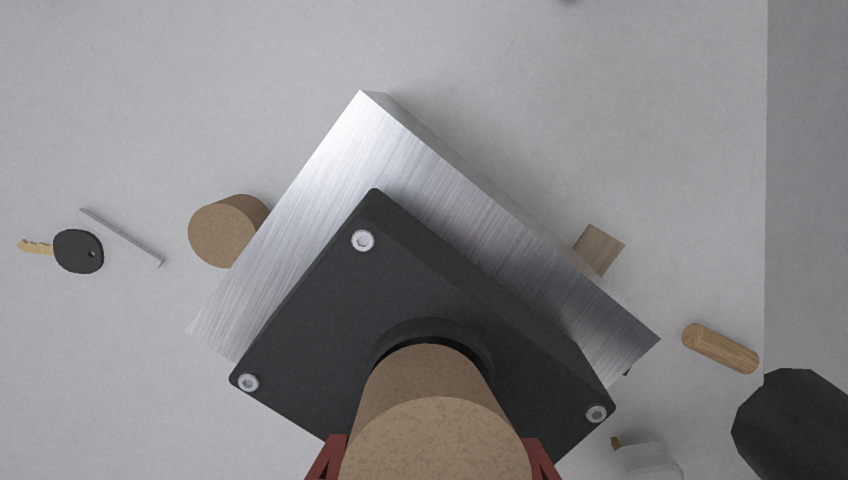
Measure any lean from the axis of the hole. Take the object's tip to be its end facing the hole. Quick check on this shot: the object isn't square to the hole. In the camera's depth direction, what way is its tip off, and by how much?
Away from the camera, 11°
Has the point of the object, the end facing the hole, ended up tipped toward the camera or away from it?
Away from it
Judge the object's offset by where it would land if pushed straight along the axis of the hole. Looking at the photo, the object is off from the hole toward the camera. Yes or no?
Yes
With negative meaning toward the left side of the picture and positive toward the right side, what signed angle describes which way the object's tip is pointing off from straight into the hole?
-3°
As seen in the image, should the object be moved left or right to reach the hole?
Right
